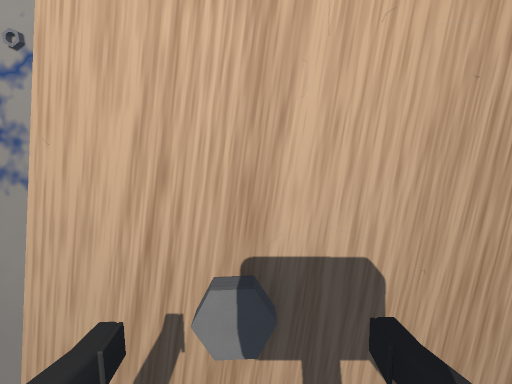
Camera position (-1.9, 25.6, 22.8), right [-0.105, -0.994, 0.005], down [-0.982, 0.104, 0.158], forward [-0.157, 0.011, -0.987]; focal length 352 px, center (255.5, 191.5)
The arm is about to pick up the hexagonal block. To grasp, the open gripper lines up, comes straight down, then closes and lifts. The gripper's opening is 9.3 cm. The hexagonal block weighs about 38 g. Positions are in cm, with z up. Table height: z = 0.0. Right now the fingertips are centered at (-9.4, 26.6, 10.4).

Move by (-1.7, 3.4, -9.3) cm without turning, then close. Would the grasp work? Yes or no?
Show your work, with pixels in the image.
Open fingertips: (129, 285) and (272, 283)
Their height above the table: 1.1 cm
Way in: clear.
The fingers overlap it by 1.0 cm from their tips.
They only catch its edge, so the first finger pushes it aside.
Answer: No
